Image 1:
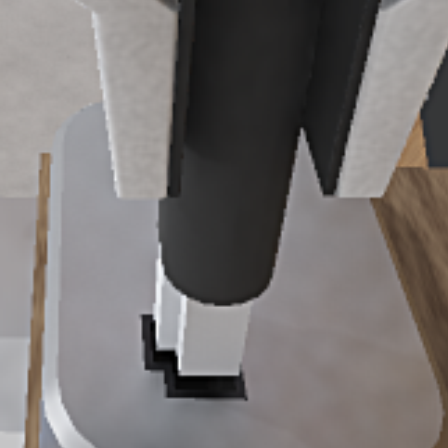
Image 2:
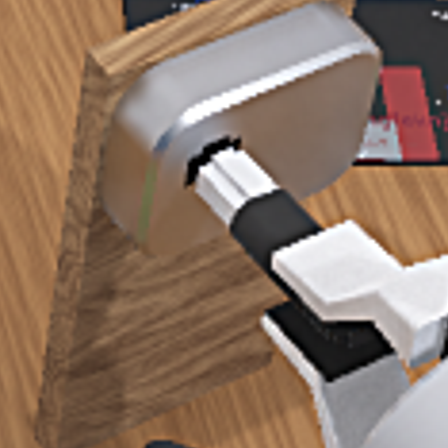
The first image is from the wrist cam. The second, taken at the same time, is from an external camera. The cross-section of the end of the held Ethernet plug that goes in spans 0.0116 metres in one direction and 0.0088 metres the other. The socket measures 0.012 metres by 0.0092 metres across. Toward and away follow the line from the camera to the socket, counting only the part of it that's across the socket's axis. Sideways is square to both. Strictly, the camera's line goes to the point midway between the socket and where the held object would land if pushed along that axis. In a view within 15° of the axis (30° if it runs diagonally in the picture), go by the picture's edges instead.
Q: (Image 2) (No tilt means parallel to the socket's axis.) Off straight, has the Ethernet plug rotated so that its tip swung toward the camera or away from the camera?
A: Away from the camera
